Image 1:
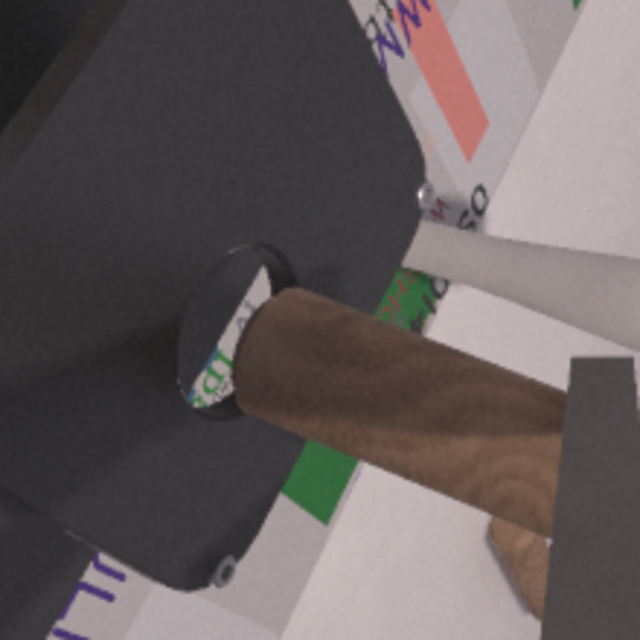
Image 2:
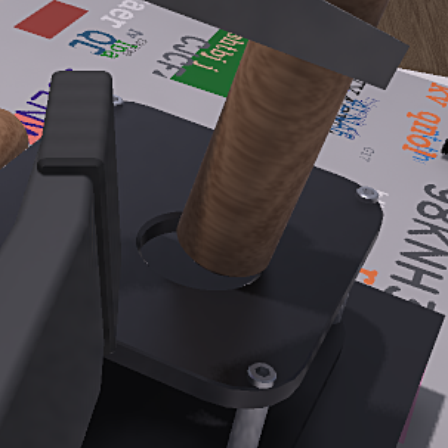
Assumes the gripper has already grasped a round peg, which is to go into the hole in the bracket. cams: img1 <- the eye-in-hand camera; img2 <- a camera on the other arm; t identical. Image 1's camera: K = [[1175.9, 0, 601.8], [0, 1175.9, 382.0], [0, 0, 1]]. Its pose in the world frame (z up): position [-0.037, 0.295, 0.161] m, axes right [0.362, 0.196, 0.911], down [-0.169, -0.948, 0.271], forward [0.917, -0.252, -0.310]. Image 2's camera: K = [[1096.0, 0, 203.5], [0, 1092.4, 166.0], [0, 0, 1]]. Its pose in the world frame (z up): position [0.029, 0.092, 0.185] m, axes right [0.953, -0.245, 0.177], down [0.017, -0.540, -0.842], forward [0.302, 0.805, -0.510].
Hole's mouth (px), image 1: (242, 333)
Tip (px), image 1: (262, 346)
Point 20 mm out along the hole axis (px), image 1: (368, 372)
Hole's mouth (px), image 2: (201, 248)
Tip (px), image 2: (220, 249)
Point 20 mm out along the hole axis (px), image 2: (221, 160)
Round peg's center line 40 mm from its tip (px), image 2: (293, 77)
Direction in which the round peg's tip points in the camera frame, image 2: [-0.30, 0.77, 0.56]
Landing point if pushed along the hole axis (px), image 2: (219, 255)
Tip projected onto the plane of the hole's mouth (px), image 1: (255, 343)
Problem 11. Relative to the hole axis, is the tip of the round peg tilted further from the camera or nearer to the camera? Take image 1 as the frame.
Nearer
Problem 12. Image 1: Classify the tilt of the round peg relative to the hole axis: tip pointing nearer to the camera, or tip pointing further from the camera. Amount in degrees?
Nearer, 7.5°
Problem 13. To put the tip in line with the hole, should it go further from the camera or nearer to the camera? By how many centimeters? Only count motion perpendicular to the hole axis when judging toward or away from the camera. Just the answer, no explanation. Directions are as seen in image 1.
Nearer, 0.36 cm
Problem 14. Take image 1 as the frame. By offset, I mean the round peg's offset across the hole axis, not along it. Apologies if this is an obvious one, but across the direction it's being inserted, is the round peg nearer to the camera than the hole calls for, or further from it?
further
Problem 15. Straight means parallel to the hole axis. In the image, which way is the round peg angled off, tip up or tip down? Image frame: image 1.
Tip up
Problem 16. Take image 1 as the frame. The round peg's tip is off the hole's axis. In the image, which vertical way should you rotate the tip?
Down
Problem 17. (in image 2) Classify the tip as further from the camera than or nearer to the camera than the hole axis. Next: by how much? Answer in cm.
Nearer, 0.06 cm
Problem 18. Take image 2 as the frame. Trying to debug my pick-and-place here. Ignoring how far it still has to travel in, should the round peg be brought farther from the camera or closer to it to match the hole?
Farther
